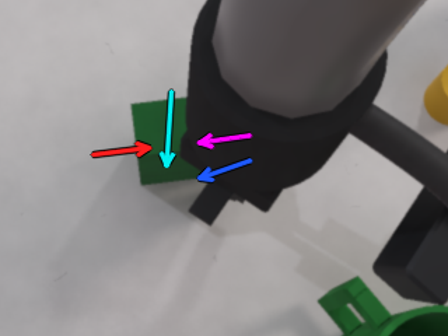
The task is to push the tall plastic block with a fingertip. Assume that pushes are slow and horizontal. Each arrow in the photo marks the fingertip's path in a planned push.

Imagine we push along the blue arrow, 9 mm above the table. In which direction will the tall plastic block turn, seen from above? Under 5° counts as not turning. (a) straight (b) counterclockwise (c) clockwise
c
